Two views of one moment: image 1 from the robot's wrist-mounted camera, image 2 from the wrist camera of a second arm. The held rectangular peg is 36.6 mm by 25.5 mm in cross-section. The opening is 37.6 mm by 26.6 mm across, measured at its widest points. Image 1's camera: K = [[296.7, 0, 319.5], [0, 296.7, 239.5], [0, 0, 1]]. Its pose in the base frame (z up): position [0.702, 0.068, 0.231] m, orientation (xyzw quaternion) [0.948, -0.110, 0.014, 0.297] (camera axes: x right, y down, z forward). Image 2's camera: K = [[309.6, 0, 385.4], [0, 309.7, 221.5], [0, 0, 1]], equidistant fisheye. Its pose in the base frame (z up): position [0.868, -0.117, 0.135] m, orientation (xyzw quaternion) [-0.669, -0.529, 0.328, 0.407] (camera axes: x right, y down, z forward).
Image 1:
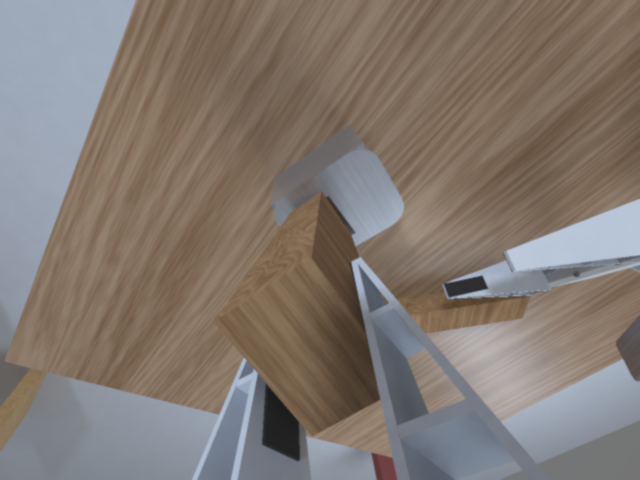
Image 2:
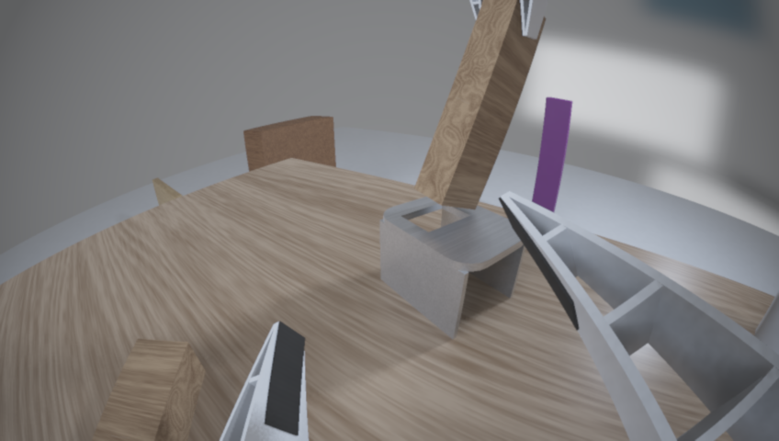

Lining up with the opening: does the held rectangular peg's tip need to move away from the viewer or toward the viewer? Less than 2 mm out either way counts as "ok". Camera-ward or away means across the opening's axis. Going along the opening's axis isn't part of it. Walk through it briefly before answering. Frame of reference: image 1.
Image 1: tip at (321, 223), opening at (327, 224)
Image 2: tip at (445, 199), opening at (436, 215)
Let g be the gap along the axis, d the offset away from image 1's camera, and s the offset to the right in image 1
s ≈ -4.0 mm
In image 1 it looks -1.5 mm out along the axis: 0.53 g + 0.85 d + 0.02 s = -1.5
In image 2 it looks 11.0 mm out along the axis: 0.9 g - 0.16 d - 0.4 s = 11.0
Solving: g = 9.1 mm, d = -7.4 mm
Answer: away
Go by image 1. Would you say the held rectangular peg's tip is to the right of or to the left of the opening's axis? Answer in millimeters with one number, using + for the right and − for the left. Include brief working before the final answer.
Tip at (321, 223), opening at (327, 224)
Gap along the axis ≈ 9.1 mm
Pushed straight in, it lands at (320, 217)
Its miss has a component of 5.6 px to the left
Scale that way ≈ 1.4 px/mm
Offset = 5.6 / 1.4 = 4.0 mm
Answer: -4.0
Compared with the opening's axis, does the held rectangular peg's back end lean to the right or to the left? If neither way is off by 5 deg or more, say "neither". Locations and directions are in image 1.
neither
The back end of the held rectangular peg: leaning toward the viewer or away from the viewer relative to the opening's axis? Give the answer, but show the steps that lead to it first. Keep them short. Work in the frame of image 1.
Tip at (321, 223)
50 mm back along its center line: (319, 243)
If it were straight, that would be at (329, 271)
The difference has a component of 25.8 px toward the viewer
At about 1.48 px/mm, that's 25.8 / 1.48 = 17.4 mm
Its back end leans asin(17.4 / 50) = 20° that way, so its tip points away from the viewer
Answer: toward
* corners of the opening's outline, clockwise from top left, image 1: (296, 216), (328, 195), (355, 232), (326, 250)
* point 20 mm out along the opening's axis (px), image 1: (330, 240)
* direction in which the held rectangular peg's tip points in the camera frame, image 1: [0.02, -0.25, 0.97]
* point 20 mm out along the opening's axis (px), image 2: (438, 186)
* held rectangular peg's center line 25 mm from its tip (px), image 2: (459, 163)
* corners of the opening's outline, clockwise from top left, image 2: (400, 216), (442, 202), (470, 215), (428, 232)
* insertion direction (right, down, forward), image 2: [0.01, 0.89, 0.45]
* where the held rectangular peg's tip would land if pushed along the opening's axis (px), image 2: (444, 212)
